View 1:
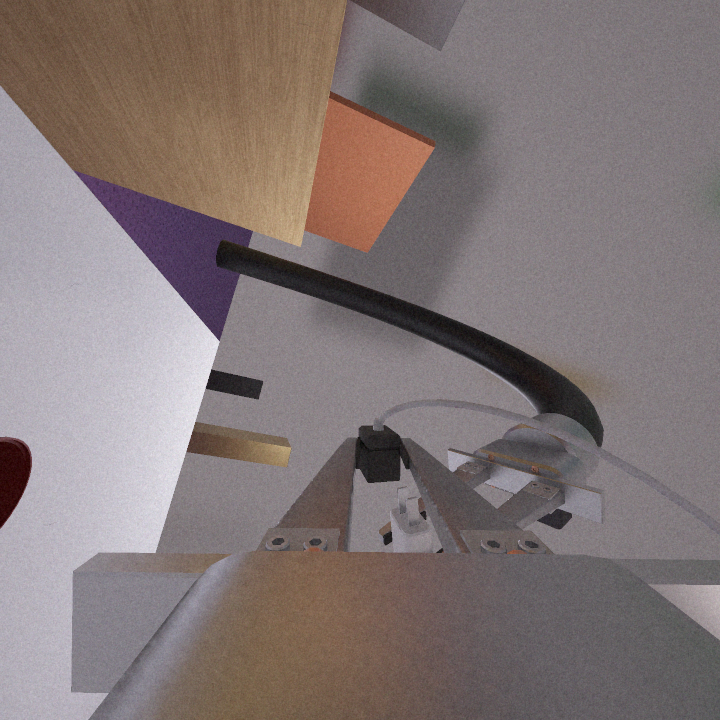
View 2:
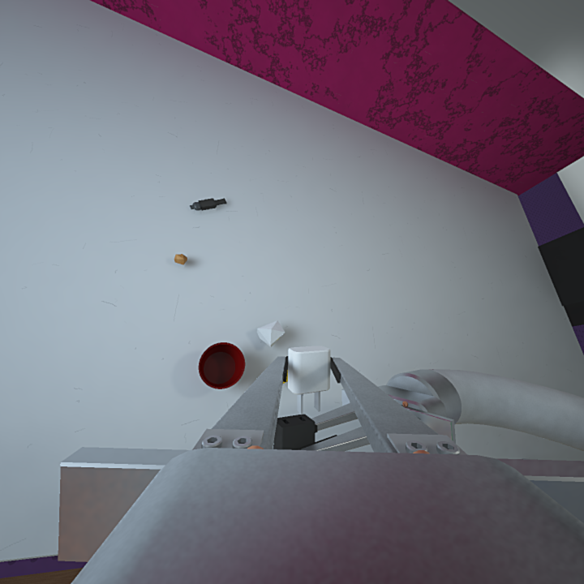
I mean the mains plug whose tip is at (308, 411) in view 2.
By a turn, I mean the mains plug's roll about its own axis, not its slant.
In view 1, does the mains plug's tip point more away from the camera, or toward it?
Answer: toward

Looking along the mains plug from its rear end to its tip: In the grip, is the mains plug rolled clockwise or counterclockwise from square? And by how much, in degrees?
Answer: counterclockwise, 22.4 degrees
